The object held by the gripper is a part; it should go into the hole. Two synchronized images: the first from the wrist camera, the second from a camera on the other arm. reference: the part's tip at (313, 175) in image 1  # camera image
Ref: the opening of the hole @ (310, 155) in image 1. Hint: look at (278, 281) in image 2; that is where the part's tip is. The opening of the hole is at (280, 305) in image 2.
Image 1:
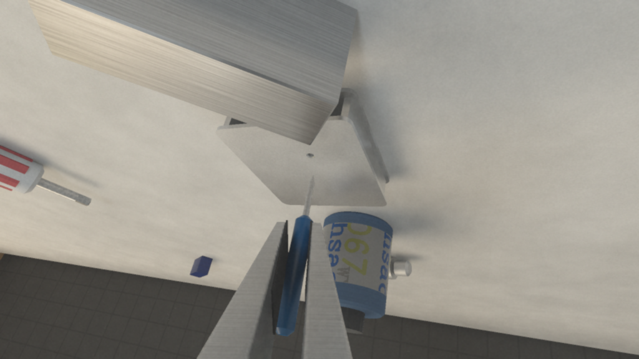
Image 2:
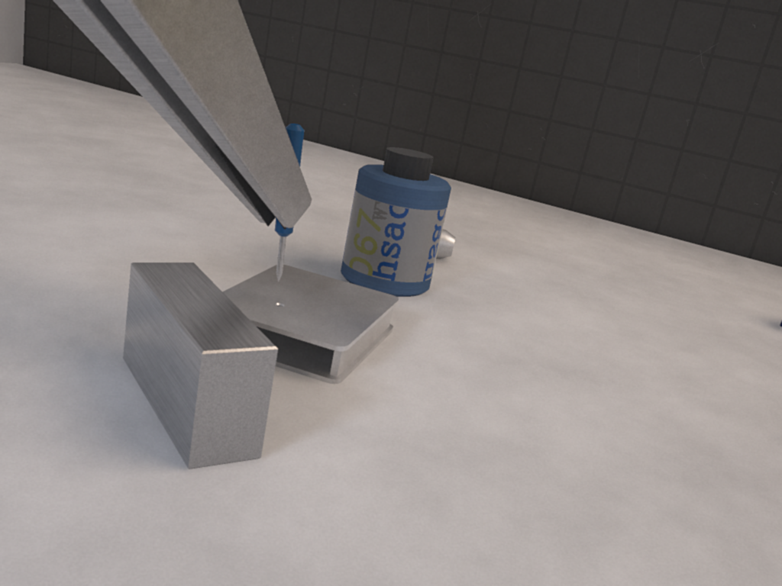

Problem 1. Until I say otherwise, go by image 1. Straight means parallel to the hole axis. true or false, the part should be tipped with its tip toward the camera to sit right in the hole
true
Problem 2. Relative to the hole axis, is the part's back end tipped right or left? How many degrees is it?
right, 1°
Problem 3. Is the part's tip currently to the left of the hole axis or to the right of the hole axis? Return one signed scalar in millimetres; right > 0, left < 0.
3
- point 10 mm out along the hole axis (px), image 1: (306, 175)
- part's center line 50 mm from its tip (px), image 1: (290, 292)
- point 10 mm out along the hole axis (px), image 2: (283, 282)
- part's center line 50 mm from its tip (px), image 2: (291, 162)
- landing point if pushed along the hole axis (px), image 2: (275, 302)
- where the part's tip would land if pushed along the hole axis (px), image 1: (317, 157)
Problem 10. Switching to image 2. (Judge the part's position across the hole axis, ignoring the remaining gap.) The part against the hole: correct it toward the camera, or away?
toward the camera
